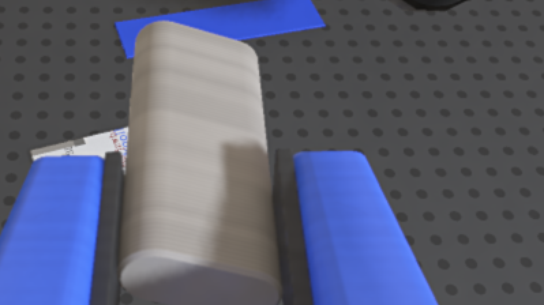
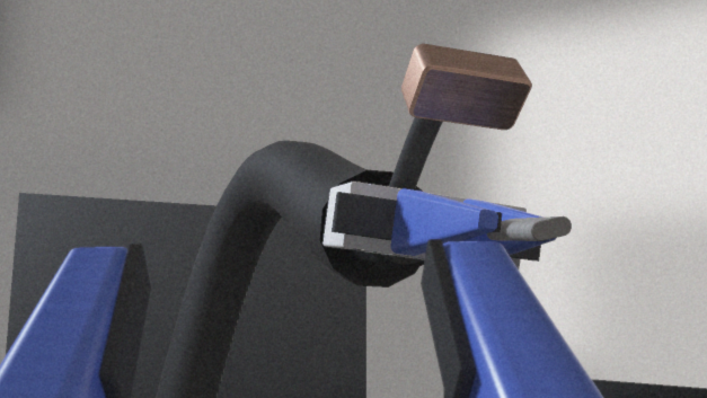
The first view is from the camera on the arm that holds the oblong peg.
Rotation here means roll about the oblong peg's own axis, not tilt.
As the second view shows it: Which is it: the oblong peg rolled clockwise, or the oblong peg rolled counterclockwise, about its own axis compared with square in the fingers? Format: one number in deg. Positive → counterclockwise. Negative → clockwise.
20

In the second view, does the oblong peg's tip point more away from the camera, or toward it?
Toward

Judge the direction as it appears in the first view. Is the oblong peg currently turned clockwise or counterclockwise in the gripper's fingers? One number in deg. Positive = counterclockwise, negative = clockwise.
-20
